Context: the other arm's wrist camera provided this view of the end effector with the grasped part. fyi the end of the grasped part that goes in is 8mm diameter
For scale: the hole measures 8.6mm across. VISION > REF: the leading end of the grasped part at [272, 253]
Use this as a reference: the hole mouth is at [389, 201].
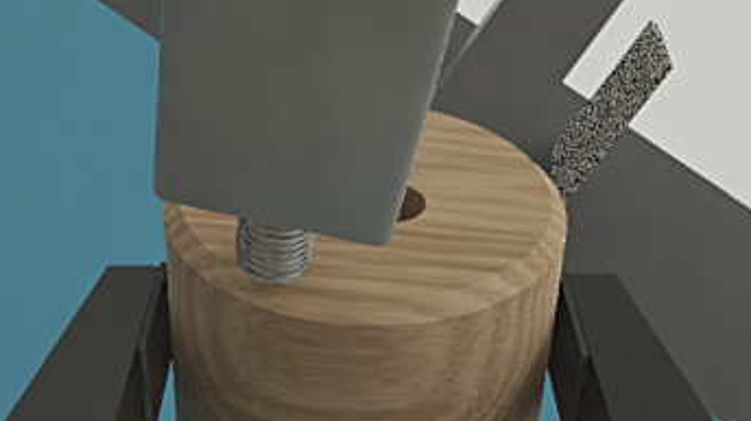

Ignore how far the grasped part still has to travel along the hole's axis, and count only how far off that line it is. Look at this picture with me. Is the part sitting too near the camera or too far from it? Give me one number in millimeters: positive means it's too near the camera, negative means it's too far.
+14 mm
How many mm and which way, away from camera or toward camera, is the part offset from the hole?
14 mm toward the camera.
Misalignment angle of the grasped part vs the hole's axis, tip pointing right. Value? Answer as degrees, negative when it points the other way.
-7.2
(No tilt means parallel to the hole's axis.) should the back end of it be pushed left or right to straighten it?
left
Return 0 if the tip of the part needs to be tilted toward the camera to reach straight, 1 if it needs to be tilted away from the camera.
0
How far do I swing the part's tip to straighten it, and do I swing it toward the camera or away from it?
20.7°, toward the camera
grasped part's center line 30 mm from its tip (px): [308, 44]
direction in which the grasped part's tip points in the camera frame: [-0.16, 0.69, 0.71]
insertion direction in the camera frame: [-0.03, 0.91, 0.42]
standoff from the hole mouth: 2 mm
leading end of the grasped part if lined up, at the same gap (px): [390, 187]
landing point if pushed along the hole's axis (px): [272, 268]
